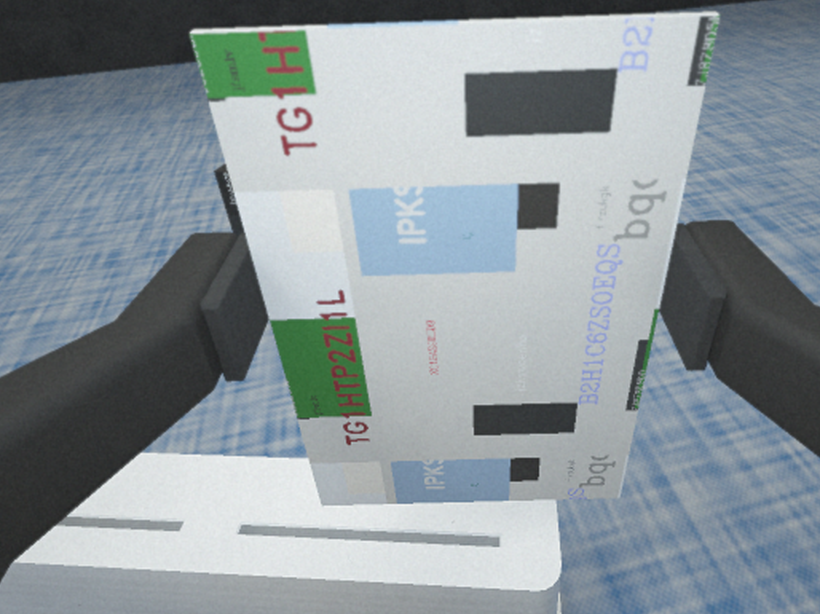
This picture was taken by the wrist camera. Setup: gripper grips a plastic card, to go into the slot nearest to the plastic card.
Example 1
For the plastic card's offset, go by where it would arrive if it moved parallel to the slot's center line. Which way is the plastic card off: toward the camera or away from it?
Toward the camera, 9.2 mm.
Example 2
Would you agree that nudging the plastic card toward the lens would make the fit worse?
Yes
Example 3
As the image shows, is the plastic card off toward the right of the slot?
Yes
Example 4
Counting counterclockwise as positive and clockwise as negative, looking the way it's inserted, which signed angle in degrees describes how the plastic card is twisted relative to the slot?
4°
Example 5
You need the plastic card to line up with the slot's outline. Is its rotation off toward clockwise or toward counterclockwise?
It's off toward counterclockwise.
